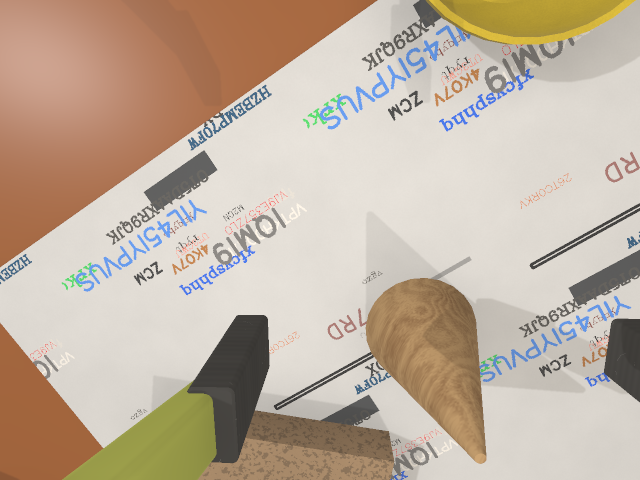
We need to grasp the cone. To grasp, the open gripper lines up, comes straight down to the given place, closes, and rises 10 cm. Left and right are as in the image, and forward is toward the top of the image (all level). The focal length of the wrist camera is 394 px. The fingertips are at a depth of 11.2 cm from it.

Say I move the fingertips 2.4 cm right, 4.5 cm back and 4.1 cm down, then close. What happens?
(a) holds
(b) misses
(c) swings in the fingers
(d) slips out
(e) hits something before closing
a

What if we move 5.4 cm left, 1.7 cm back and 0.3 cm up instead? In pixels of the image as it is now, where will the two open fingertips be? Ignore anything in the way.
(88, 394) and (409, 401)

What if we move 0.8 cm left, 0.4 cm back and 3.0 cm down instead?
(262, 315) and (526, 318)

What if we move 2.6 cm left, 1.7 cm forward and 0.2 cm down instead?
(181, 281) and (516, 283)

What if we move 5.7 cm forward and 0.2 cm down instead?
(264, 139) and (634, 134)
